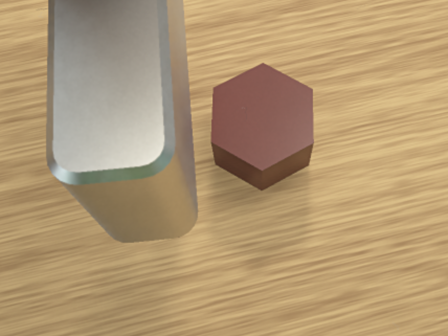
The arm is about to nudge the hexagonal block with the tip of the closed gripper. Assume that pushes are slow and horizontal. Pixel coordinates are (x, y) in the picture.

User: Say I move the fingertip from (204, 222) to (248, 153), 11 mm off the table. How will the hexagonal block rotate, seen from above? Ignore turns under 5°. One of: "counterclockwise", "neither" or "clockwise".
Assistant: neither

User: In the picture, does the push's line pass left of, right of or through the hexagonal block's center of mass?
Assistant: Through it

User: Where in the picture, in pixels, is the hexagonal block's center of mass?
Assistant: (262, 127)

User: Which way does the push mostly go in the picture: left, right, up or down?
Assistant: up
